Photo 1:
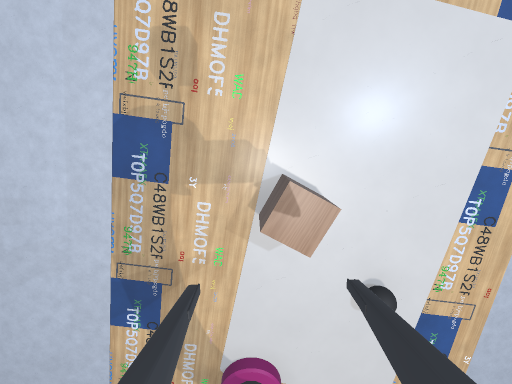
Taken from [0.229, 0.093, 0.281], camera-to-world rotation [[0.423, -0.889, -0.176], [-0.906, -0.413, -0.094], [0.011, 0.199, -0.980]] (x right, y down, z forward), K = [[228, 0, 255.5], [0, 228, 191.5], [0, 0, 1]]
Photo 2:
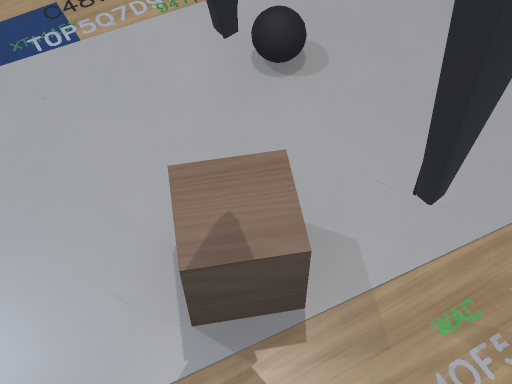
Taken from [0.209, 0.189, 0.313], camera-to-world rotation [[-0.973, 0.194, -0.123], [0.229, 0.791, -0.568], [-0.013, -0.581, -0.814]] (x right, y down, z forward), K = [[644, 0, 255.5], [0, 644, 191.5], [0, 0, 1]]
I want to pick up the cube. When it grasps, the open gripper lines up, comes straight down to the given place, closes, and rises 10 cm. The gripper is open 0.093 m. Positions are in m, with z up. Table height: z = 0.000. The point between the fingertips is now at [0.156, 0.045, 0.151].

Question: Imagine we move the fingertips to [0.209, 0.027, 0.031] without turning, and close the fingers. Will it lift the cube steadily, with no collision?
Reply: No.

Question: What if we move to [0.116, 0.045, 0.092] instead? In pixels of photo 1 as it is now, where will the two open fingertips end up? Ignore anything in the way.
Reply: [198, 283] and [299, 280]

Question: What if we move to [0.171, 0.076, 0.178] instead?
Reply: [142, 273] and [330, 267]

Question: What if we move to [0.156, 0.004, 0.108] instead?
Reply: [258, 275] and [369, 271]

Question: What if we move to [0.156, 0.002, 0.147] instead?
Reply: [261, 308] and [400, 303]
